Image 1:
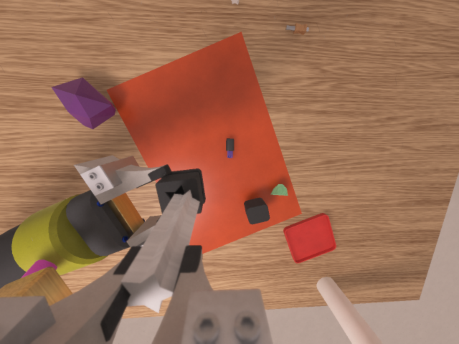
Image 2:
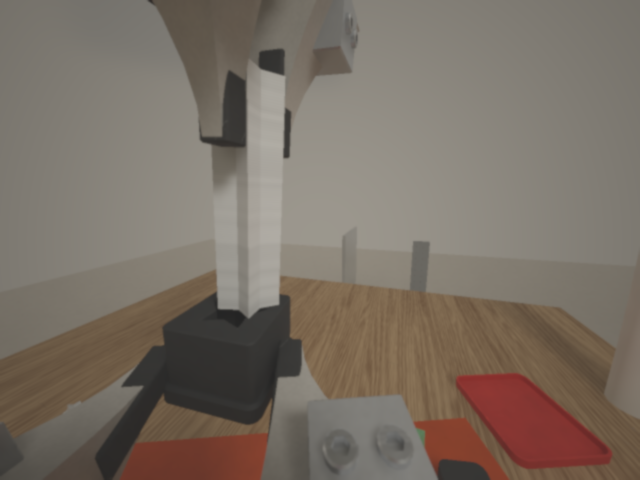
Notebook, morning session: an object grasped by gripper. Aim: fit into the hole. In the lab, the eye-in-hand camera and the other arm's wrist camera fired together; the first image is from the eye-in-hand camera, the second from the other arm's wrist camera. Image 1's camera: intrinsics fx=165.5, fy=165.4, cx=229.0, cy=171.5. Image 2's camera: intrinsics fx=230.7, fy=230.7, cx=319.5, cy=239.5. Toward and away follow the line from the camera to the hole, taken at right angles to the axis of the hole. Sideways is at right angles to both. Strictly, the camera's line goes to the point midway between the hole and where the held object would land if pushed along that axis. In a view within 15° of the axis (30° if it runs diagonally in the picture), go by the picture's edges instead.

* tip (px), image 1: [186, 201]
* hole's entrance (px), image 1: [179, 198]
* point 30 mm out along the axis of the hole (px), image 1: [167, 221]
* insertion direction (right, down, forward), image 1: [-0.08, -0.26, 0.96]
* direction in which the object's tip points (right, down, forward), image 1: [-0.05, -0.30, 0.95]
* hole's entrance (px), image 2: [235, 308]
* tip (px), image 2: [249, 301]
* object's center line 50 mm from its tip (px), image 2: [248, 144]
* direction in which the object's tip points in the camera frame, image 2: [-0.07, 0.97, 0.24]
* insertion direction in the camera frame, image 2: [-0.04, 0.98, 0.21]
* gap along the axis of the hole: 0.06 cm
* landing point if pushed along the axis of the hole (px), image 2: [249, 303]
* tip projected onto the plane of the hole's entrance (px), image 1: [186, 201]

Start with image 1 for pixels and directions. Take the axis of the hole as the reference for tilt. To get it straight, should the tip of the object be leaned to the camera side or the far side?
Lean it 3° to the far side.

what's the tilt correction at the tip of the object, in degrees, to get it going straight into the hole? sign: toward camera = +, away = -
-3°

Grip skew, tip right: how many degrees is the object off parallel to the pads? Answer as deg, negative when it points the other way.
0

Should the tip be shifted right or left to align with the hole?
left

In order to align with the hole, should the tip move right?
no

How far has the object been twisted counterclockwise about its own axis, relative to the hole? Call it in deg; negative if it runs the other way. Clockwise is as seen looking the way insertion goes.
-9
